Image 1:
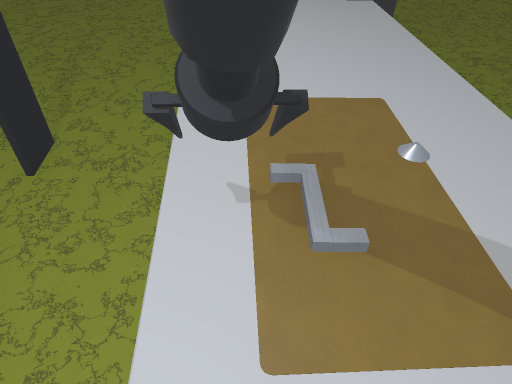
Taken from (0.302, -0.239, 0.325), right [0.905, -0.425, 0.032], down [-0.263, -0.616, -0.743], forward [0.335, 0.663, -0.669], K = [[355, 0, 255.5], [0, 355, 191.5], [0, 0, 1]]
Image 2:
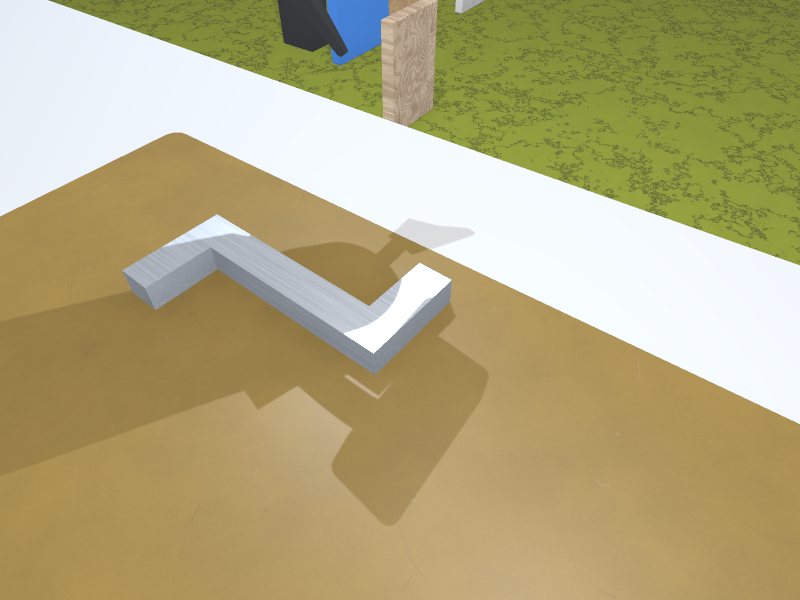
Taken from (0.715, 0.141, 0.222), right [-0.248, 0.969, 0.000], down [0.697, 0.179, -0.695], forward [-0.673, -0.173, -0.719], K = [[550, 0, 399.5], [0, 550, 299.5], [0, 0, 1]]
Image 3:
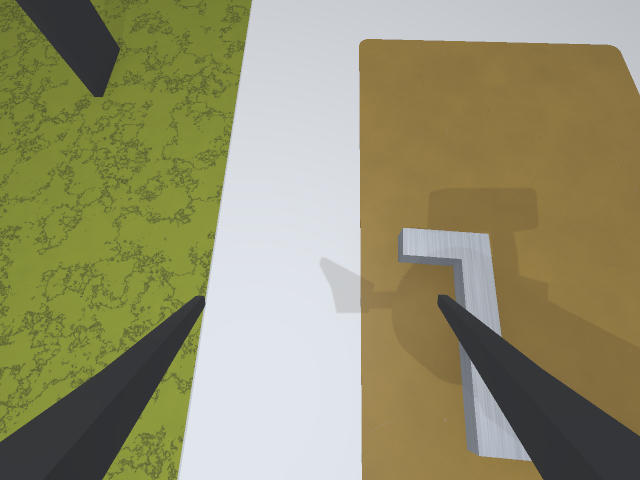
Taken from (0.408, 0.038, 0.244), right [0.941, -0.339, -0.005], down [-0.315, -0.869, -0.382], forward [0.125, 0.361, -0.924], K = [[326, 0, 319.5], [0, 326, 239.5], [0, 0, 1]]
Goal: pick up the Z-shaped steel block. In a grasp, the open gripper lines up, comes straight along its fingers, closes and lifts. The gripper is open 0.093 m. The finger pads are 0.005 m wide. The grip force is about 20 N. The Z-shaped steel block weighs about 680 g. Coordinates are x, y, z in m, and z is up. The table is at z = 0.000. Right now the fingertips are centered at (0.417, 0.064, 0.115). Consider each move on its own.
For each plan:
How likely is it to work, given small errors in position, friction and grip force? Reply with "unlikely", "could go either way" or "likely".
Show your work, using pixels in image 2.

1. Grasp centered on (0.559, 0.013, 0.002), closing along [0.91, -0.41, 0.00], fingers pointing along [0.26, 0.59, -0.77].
Open fingertips: (159, 400) and (301, 291)
Their height above the table: 0.002 m
Way in: a finger hits the Z-shaped steel block at (282, 258).
Answer: unlikely

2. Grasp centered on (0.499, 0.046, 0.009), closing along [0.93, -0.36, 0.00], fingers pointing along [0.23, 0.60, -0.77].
Open fingertips: (276, 314) and (382, 224)
Their height above the table: 0.009 m
Way in: clear.
The fingers overlap it by 0.012 m from their tips.
Width at the pads: 0.022 m
Once gripped, the pads press on it head-on.
Weight: about 680 g
Center of mass: (287, 286)
The pads can hold that.
Answer: likely

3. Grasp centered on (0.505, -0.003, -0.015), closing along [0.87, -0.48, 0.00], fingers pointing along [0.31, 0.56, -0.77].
Open fingertips: (191, 330) and (315, 252)
Their height above the table: -0.015 m
Way in: a finger hits the Z-shaped steel block at (142, 267).
Answer: unlikely

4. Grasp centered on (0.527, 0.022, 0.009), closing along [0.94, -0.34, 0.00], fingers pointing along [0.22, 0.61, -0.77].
Open fingertips: (211, 346) and (329, 246)
Their height above the table: 0.009 m
Way in: clear.
The fingers overlap it by 0.012 m from their tips.
Width at the pads: 0.022 m
Once gripped, the pads press on it head-on.
Weight: about 680 g
Center of mass: (287, 286)
The pads can hold that.
Answer: likely

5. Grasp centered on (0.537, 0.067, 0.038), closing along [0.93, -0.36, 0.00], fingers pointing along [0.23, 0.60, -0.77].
Open fingertips: (274, 342) and (399, 231)
Their height above the table: 0.038 m
Way in: clear.
Between the pads: nothing. They close 0.025 m short of it.
Answer: unlikely
